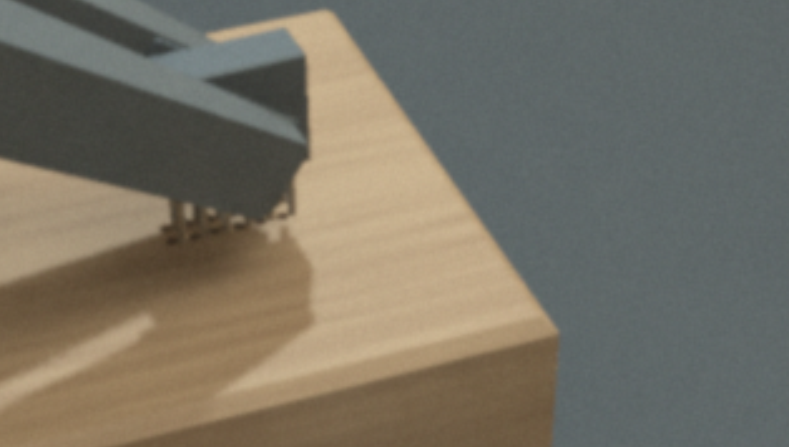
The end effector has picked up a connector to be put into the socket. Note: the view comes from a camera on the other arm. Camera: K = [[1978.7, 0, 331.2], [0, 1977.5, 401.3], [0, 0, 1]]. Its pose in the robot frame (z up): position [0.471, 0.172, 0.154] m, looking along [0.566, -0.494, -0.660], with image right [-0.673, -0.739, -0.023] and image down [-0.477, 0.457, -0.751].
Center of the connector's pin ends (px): (234, 220)
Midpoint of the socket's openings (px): (223, 221)
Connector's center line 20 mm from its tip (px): (222, 62)
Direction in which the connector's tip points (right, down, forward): [0.03, 0.76, 0.65]
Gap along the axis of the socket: 2.8 mm
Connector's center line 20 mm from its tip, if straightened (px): (223, 63)
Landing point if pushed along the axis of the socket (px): (235, 240)

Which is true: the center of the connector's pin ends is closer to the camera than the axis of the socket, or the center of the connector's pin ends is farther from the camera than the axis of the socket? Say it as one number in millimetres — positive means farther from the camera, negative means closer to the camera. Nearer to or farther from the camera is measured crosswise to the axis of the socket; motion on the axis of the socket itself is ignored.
-3.7

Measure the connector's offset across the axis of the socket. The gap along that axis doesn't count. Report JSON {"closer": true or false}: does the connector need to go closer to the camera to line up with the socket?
{"closer": false}

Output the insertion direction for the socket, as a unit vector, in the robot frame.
[0.00, 0.00, -1.00]

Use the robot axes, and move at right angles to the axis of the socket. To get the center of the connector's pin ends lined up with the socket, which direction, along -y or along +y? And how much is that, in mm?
-y, 1.4 mm

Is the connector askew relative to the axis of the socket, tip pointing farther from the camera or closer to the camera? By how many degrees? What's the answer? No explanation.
Closer, 1°

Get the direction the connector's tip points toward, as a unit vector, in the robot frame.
[-0.01, 0.00, -1.00]

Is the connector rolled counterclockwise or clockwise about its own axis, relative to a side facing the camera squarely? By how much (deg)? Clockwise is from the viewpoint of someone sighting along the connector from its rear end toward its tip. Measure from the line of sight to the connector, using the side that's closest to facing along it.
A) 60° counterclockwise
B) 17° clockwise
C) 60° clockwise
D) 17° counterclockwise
D

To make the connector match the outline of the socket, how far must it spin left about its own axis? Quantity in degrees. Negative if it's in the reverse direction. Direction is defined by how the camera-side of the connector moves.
2
